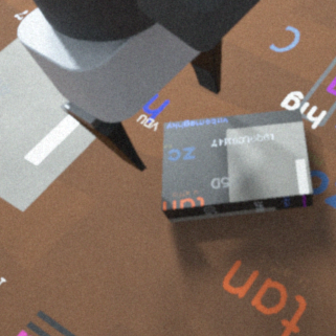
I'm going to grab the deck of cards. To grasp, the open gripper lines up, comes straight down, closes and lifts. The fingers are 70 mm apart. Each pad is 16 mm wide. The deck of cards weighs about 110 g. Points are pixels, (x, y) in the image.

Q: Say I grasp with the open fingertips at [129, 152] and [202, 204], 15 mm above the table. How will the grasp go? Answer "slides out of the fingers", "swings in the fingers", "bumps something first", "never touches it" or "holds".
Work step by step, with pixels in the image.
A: Way in: a finger hits the deck of cards at [196, 206].
Answer: bumps something first
